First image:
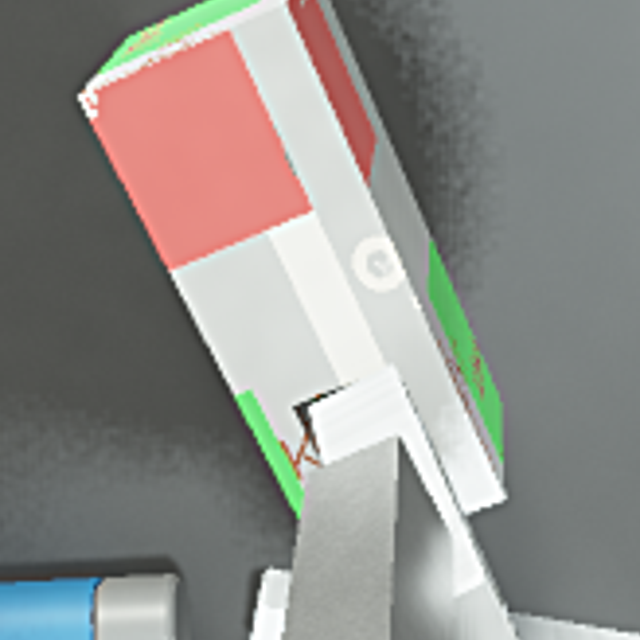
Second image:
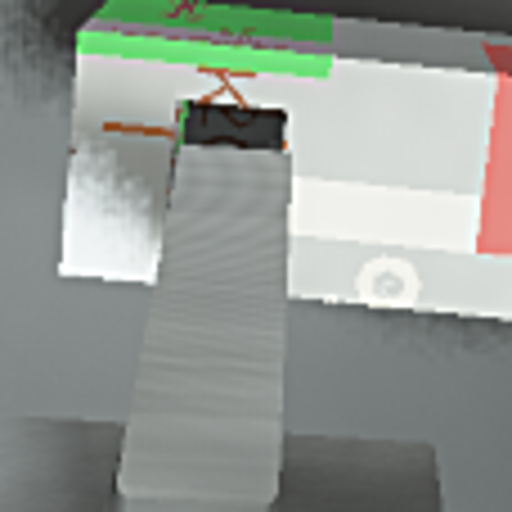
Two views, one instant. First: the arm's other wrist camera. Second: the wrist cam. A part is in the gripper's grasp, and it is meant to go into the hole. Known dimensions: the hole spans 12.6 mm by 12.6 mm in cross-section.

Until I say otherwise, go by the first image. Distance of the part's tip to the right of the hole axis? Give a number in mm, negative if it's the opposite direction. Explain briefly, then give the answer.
Tip at (371, 423), hole at (353, 429)
Gap along the axis ≈ 3.5 mm
Pushed straight in, it lands at (372, 412)
Its miss has a component of 16.3 px to the right
Scale that way ≈ 7.37 px/mm
Offset = 16.3 / 7.37 = 2.2 mm
Final answer: 2.2
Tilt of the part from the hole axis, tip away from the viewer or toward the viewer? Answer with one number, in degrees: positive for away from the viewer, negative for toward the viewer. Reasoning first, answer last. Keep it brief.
Tip at (371, 423)
10 mm back along its center line: (379, 448)
If it were straight, that would be at (367, 455)
The difference has a component of 8.4 px toward the viewer
At about 7.08 px/mm, that's 8.4 / 7.08 = 1.2 mm
Its tail end leans asin(1.2 / 10) = 7° that way, so its tip points away from the viewer
Final answer: 7
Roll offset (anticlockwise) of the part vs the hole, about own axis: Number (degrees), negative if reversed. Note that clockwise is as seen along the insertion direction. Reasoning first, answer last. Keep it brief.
Across its tip, its midline runs from (334, 441) to (407, 404)
Matched to the hole, that would run from (333, 440) to (408, 405)
So it's rolled about 2° anticlockwise
Final answer: 2
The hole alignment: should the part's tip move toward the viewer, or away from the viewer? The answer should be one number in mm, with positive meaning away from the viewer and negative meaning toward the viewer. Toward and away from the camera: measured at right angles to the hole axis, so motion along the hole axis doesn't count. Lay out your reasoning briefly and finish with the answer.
The first image: tip at (371, 423), hole at (353, 429)
The second image: tip at (234, 197), hole at (226, 159)
Let g be the gap along the axis, d the offset away from the first image's camera, and s the offset to the right in the first image
s ≈ 2.2 mm
In the first image it looks -1.2 mm out along the axis: 0.42 g + 0.91 d - 0.01 s = -1.2
In the second image it looks 1.9 mm across the axis (right is positive): -0.93 d - 0.37 s = 1.9
Solving: g = 3.5 mm, d = -2.9 mm
Final answer: 2.9
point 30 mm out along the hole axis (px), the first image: (338, 534)
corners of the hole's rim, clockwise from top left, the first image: (291, 406), (377, 373), (414, 452), (331, 483)
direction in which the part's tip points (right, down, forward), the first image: [-0.15, -0.45, 0.88]
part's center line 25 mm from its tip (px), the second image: (222, 301)
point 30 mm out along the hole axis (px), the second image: (209, 224)
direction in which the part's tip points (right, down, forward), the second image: [0.00, -0.42, 0.91]
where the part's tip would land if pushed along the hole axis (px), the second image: (236, 190)
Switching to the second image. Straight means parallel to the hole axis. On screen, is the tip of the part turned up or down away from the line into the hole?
up
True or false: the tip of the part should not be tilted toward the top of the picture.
True
